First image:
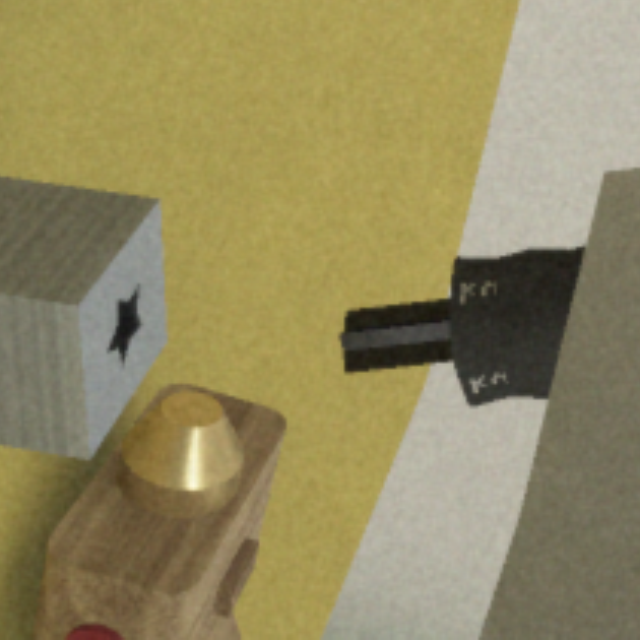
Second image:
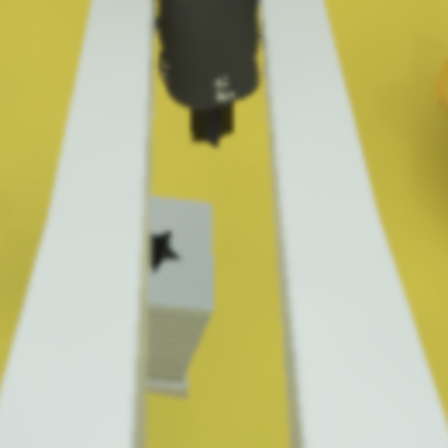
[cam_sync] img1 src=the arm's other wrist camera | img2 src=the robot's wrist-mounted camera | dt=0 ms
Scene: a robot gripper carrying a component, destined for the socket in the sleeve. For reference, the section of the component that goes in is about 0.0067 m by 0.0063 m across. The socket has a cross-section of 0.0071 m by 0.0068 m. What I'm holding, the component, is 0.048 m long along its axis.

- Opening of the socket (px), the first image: [126, 325]
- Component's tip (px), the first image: [347, 344]
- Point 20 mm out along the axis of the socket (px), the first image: [318, 354]
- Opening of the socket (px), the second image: [155, 248]
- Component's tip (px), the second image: [210, 133]
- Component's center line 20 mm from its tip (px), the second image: [207, 32]
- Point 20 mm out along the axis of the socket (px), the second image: [180, 174]
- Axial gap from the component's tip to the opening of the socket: 20.7 mm
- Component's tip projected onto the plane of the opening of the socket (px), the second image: [182, 210]
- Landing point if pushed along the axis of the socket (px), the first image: [157, 316]
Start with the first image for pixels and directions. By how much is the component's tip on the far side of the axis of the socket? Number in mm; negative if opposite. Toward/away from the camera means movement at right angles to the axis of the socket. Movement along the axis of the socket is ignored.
8.2
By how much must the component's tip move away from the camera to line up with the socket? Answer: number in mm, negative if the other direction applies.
-8.2
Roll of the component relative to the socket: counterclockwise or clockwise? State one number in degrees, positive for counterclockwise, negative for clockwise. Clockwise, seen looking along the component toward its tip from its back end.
17
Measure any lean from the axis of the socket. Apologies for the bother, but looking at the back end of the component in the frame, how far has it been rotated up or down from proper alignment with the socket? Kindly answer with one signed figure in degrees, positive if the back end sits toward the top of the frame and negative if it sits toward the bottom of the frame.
+14°
